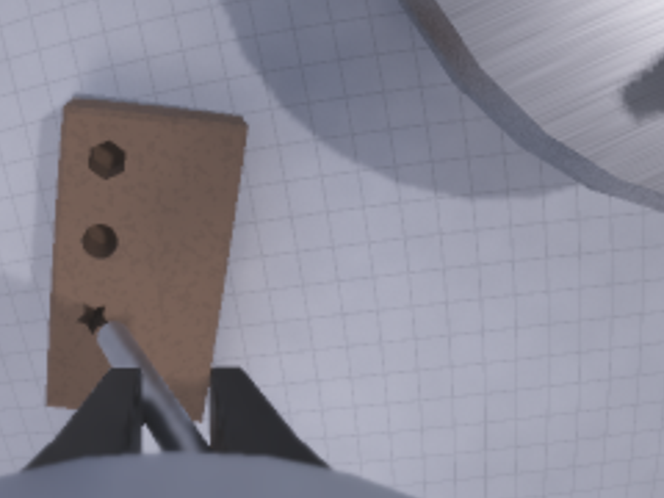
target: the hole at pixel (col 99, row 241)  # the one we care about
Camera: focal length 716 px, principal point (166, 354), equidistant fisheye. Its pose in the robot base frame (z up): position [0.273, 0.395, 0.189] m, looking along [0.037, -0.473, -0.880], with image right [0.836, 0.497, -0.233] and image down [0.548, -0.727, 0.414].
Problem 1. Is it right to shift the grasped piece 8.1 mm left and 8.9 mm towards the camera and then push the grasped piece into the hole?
Not yet. Swing the grasped piece's rear end 18° left and 5° away from the camera, pivoting on its tip. Then make that move, and push it straight in.
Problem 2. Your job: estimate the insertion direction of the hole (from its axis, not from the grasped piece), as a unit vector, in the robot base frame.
[-0.21, -0.09, -0.97]
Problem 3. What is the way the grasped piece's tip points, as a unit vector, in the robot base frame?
[-0.47, -0.25, -0.85]
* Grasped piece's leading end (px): (113, 336)
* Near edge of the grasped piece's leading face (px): (116, 321)
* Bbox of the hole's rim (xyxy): [81, 224, 117, 258]
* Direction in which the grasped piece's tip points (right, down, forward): [-0.32, -0.42, 0.85]
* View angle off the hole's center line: 19°
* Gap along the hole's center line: 32.7 mm
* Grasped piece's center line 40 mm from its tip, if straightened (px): (95, 441)
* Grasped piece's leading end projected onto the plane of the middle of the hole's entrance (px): (123, 281)
